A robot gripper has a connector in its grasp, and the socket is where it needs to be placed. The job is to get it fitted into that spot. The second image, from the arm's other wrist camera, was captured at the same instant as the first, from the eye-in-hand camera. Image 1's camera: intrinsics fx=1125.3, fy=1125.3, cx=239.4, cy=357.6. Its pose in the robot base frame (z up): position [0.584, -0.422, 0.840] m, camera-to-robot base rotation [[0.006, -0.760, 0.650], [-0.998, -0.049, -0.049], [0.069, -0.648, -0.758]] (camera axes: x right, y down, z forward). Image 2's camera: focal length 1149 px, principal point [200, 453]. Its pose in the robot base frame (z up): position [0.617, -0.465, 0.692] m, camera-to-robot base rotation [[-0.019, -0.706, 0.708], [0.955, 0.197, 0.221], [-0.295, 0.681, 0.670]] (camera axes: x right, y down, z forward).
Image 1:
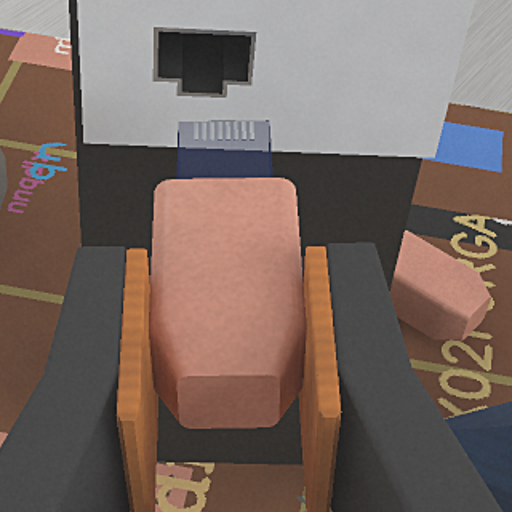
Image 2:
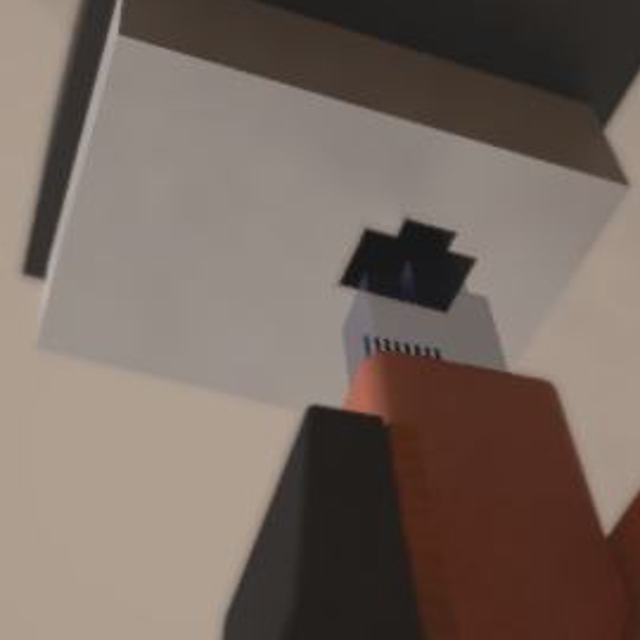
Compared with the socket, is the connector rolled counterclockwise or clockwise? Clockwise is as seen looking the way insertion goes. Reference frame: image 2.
Counterclockwise
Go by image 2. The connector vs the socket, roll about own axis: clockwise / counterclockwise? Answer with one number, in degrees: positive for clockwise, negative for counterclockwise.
-4
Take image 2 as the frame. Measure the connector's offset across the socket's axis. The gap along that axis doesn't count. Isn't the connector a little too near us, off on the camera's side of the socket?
Yes
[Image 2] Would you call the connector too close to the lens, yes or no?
Yes
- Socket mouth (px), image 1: [203, 56]
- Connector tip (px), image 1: [224, 140]
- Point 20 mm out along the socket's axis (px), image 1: [203, 153]
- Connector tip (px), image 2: [413, 311]
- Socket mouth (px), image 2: [407, 271]
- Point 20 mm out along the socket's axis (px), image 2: [434, 402]
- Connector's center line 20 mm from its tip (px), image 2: [445, 466]
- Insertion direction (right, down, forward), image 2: [0.01, -0.70, 0.71]
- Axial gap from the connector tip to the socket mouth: 13 mm
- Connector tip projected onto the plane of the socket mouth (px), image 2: [397, 234]
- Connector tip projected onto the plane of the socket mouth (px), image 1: [223, 81]
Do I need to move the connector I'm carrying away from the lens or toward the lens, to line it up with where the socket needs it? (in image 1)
I need to move it toward the lens.
